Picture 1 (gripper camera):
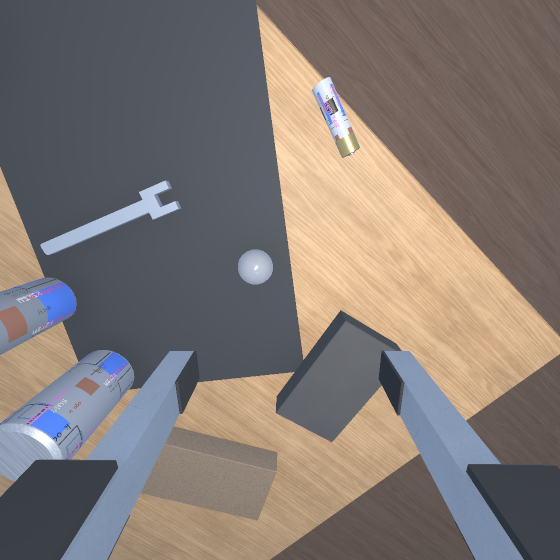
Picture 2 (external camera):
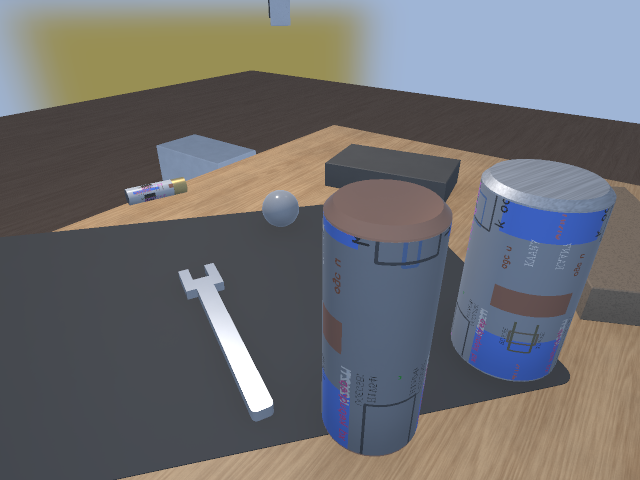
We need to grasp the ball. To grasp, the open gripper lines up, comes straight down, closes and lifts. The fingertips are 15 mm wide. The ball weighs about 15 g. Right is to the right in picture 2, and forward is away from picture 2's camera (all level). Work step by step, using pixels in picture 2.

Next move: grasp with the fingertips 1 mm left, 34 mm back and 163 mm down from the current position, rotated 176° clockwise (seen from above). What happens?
Open fingertips: (277, 189) and (287, 225)
Their height above the table: 20 mm
Way in: clear.
The fingers overlap it by 16 mm from their tips.
Width at the pads: 35 mm
Once gripped, the pads press on it about 10° from head-on.
Weight: about 15 g
Center of mass: (280, 208), 1 mm horizontally from the middle of where it's gripped
The pads can hold that.
Answer: It's held firmly, and lifts cleanly.
